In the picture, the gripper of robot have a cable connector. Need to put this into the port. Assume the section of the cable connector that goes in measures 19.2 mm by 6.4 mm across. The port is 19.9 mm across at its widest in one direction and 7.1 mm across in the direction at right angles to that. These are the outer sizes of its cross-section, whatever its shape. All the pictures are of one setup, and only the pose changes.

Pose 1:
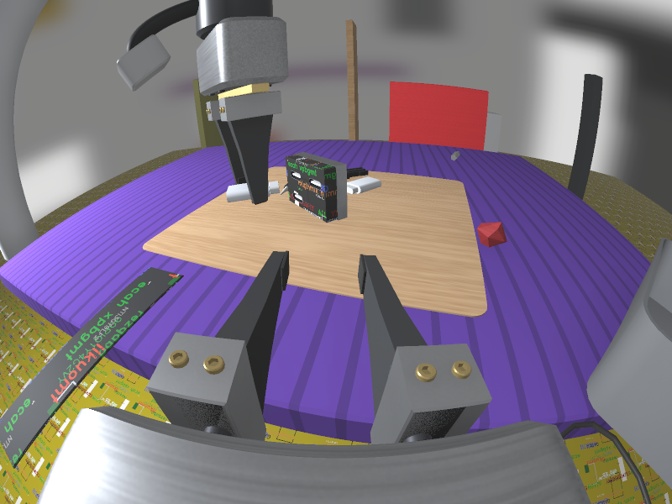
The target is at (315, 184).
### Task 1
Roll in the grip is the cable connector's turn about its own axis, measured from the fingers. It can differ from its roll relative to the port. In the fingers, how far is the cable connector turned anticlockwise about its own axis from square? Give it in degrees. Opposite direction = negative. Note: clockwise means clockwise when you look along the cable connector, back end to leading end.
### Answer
0

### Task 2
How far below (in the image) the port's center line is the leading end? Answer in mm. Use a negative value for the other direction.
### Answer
-5.4

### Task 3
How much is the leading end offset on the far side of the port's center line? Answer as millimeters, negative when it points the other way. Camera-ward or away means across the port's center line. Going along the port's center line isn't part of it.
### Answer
9.1

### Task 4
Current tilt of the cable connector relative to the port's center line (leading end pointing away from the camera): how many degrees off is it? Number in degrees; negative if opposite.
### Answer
-21

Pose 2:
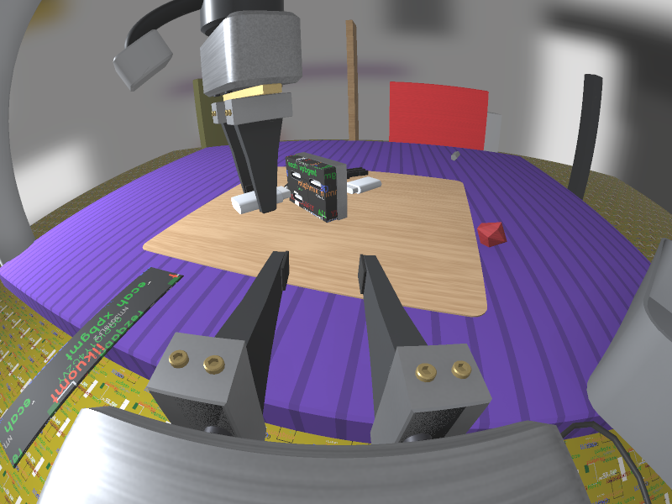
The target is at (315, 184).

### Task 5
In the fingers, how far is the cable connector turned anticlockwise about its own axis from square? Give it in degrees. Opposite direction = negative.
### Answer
0

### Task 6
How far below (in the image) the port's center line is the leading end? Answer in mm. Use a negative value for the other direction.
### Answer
0.0

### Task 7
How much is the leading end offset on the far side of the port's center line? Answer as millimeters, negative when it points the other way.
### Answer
0.0

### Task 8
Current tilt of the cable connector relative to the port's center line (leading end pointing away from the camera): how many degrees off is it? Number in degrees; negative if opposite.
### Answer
0

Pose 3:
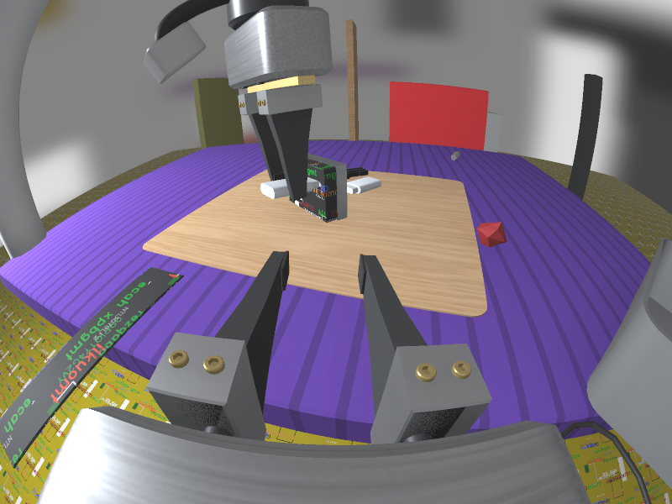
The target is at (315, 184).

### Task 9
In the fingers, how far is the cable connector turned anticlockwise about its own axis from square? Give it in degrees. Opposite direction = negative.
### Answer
0

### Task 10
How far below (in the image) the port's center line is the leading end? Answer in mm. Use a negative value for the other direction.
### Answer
-1.8

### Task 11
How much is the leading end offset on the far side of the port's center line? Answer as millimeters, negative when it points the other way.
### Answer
-1.0

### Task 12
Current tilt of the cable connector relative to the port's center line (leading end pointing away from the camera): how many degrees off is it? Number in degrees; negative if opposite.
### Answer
5

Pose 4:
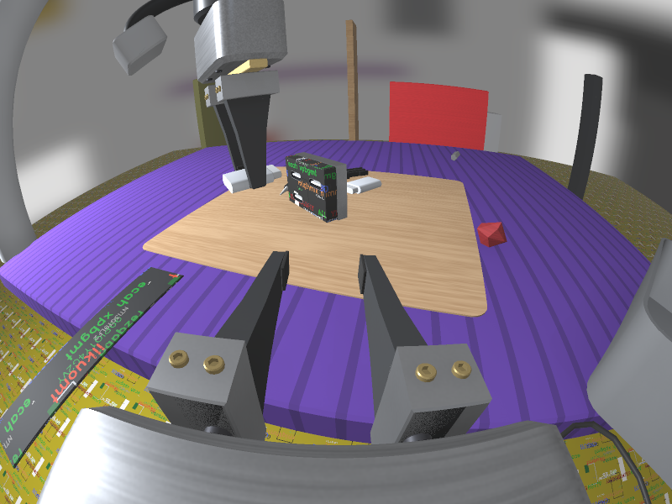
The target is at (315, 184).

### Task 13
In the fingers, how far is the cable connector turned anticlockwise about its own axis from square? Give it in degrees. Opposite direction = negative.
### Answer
-14

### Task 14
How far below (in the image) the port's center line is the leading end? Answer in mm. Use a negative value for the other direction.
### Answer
-19.1

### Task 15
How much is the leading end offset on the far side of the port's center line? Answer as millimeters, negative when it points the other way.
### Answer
6.7

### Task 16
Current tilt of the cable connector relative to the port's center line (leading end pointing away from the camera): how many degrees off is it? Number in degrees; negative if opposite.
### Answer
2

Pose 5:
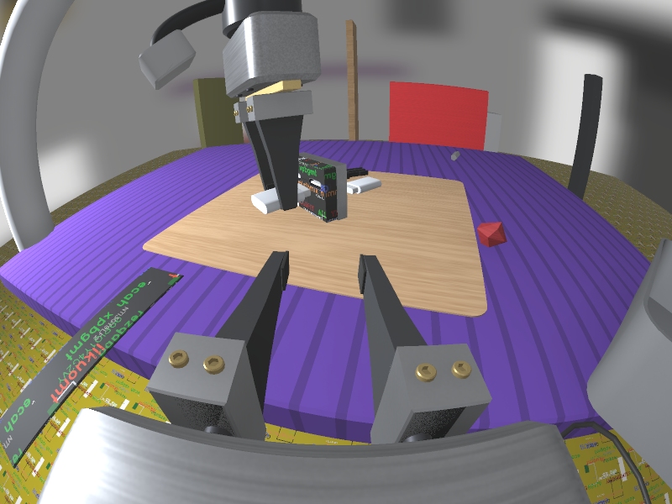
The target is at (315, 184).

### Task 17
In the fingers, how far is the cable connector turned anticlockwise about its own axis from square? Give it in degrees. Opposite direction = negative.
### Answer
-13

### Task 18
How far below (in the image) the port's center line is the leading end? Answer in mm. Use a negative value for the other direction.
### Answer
2.2

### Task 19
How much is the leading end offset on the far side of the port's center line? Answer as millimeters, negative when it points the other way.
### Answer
-2.1

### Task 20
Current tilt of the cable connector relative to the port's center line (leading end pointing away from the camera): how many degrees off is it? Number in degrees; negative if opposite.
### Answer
6

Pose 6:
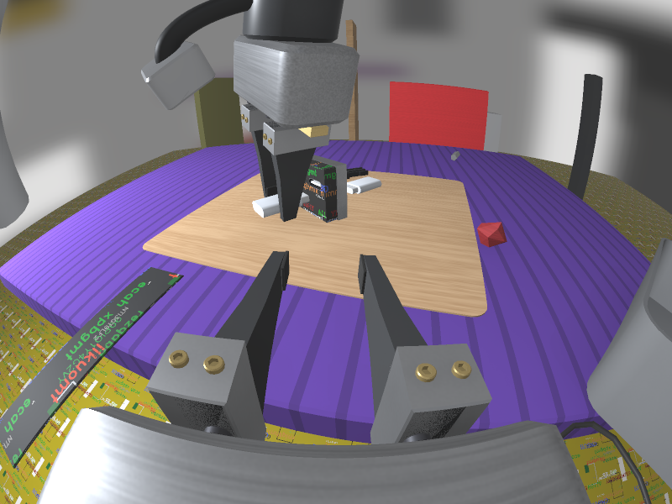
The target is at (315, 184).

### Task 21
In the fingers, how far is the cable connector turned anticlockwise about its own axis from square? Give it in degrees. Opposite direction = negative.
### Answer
17

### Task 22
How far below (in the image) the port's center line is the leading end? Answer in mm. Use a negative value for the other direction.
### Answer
8.0

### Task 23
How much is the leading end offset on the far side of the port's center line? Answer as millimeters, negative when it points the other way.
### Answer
7.5

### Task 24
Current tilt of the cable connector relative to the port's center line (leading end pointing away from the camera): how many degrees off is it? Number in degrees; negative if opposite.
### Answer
0

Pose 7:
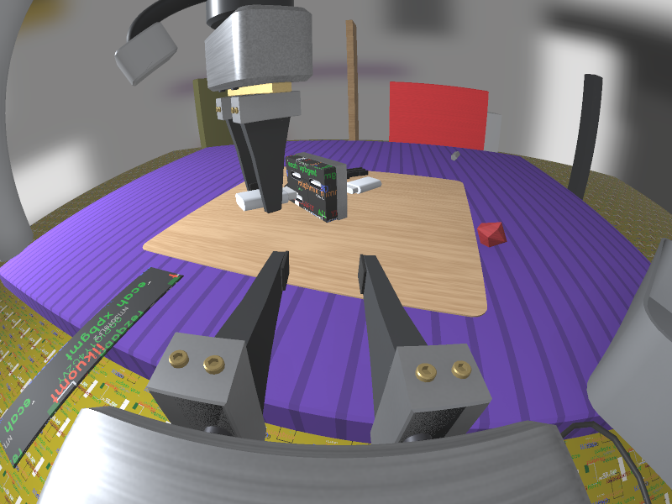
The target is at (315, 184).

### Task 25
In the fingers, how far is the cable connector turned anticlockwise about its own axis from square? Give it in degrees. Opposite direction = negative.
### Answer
2

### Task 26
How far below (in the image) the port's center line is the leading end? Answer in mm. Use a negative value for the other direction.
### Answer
2.2

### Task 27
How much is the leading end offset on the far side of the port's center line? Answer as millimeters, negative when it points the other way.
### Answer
-5.7

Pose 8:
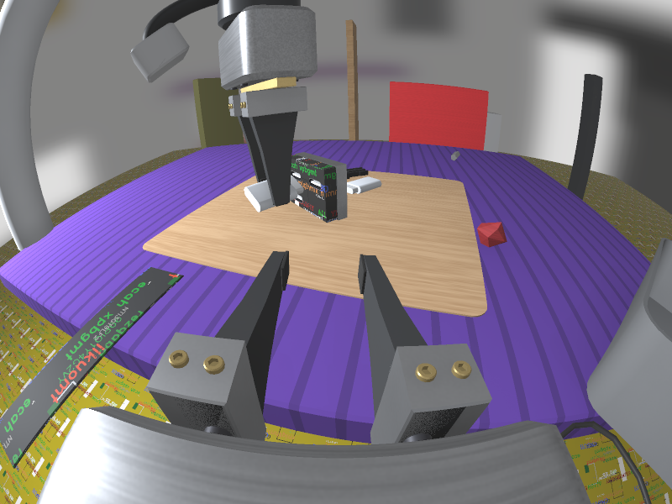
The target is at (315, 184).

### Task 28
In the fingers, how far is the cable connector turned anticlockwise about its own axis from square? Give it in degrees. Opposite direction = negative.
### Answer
-30

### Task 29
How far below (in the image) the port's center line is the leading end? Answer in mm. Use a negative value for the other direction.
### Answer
-3.7

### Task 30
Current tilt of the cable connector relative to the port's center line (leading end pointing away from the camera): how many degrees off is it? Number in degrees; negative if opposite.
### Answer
9
